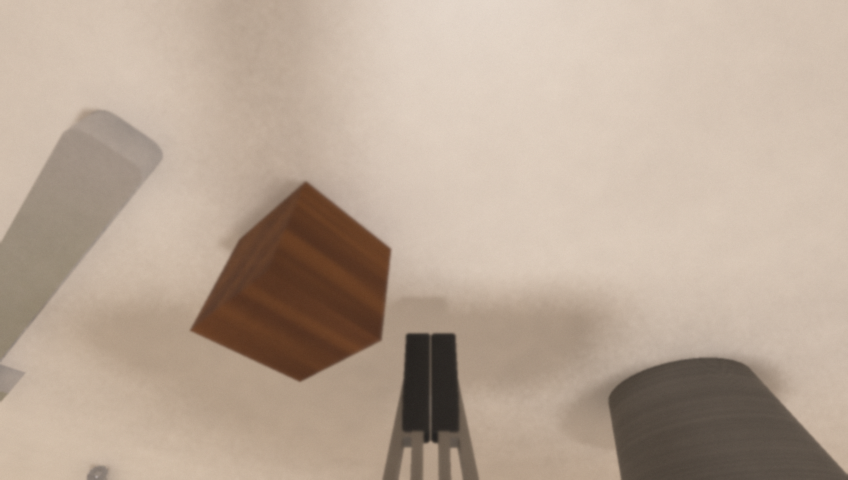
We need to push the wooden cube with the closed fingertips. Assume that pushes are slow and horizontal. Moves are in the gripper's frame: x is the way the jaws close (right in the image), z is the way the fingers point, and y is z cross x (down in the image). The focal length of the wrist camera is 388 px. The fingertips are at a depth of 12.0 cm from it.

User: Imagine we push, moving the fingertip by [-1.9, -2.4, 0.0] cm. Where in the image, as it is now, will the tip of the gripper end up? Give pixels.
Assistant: [360, 289]

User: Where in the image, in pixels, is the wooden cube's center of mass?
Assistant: [302, 284]

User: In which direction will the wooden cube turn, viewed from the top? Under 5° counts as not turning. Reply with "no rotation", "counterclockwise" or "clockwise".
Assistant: counterclockwise
